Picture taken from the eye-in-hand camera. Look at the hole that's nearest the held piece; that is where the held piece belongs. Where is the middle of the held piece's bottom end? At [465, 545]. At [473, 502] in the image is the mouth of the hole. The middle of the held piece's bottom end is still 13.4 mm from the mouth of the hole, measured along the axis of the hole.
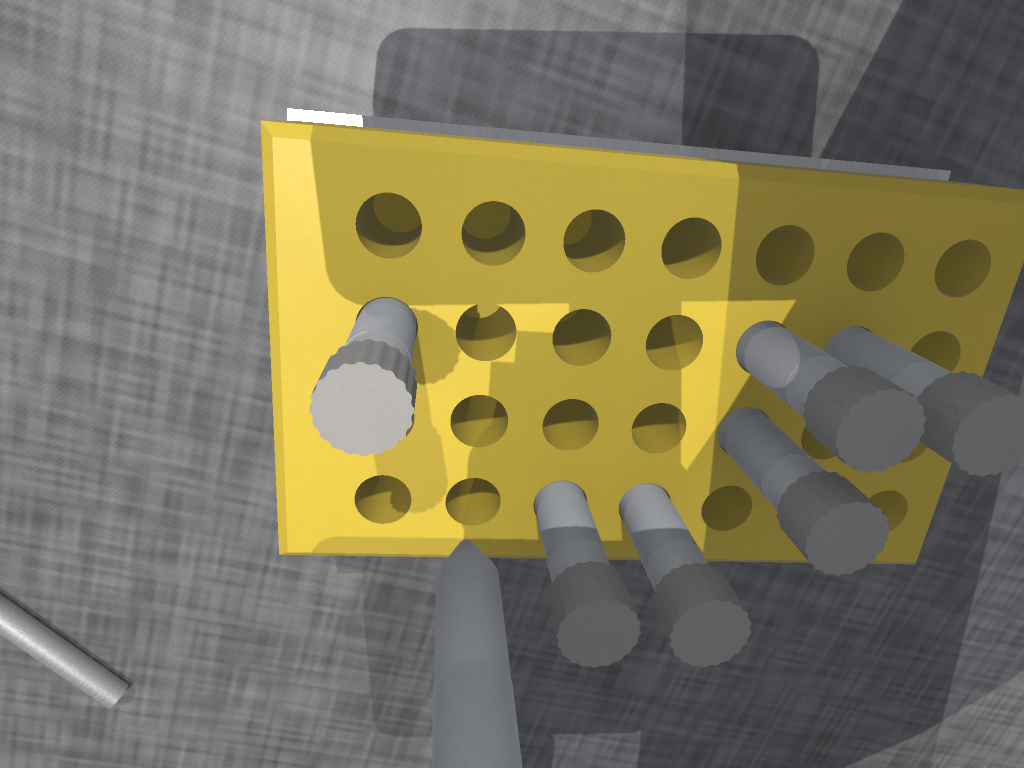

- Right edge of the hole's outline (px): [500, 500]
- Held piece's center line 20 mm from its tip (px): [470, 638]
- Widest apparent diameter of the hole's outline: 55 px
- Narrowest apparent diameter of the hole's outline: 47 px
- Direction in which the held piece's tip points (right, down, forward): [-0.10, -0.35, 0.93]
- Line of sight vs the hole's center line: 32°
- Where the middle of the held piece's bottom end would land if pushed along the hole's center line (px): [463, 500]
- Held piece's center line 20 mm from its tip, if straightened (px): [469, 638]

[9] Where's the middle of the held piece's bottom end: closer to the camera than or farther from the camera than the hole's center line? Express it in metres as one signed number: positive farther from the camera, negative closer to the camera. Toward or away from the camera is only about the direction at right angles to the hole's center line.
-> -0.0005

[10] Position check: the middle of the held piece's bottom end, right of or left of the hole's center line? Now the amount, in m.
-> 0.0016 m left

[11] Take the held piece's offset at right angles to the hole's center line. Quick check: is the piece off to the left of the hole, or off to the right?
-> It's off to the left.

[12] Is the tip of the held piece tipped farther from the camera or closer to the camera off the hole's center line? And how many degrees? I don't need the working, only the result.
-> 0°
